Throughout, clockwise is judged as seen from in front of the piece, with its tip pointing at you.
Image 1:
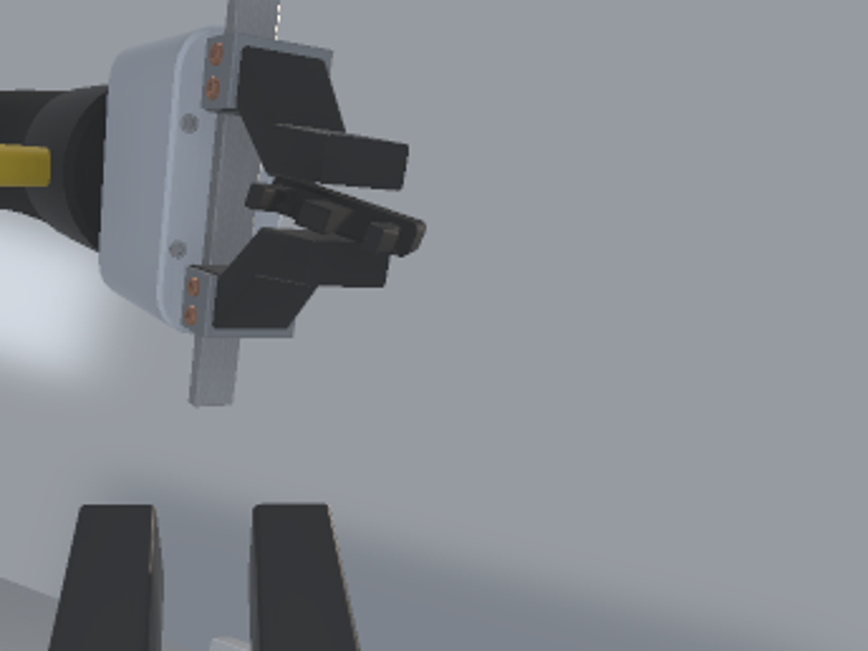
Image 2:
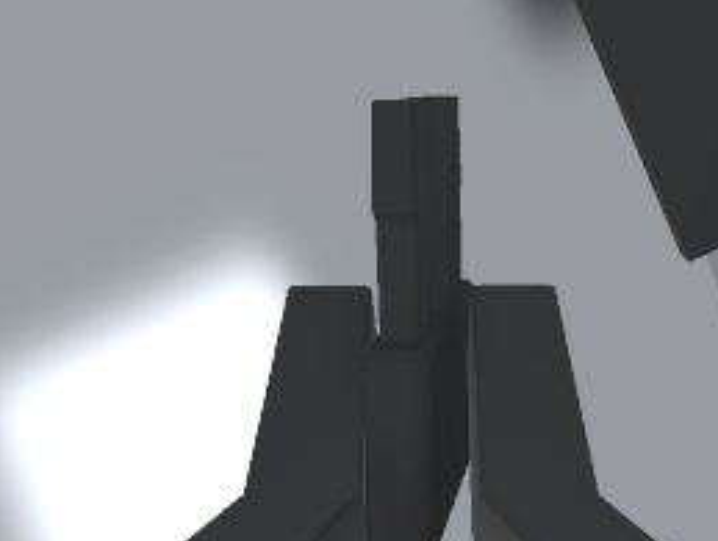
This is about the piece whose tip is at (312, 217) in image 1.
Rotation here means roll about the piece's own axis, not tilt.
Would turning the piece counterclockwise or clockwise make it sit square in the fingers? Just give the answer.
counterclockwise
